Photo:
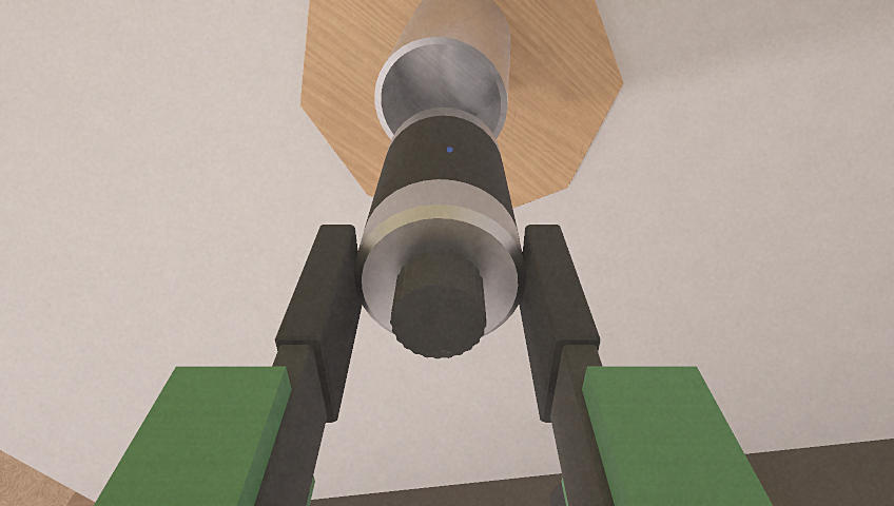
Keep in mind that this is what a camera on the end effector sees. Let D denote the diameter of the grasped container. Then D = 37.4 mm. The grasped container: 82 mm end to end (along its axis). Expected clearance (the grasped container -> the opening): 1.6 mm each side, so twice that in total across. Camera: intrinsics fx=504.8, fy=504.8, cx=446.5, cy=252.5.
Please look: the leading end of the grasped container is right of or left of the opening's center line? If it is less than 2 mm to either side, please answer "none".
right
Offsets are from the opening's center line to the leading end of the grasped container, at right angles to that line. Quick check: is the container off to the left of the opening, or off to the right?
It's off to the right.
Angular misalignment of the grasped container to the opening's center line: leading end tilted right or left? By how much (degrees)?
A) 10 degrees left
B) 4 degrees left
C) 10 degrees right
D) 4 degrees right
B
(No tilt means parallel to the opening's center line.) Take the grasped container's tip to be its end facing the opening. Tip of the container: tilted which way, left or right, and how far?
4° to the left
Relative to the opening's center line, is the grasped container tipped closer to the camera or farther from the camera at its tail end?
closer
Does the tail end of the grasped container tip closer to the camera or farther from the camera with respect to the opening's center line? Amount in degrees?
9 degrees closer
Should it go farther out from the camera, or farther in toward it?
Farther in toward the camera, 11.9 mm.
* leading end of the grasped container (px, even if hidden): (444,161)
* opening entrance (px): (440,106)
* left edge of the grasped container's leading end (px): (394,149)
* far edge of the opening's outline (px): (427,157)
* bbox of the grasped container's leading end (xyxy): [394, 112, 494, 206]
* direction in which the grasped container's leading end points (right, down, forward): [0.01, -0.53, 0.85]
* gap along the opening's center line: 14.2 mm
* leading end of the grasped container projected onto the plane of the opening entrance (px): (448,141)
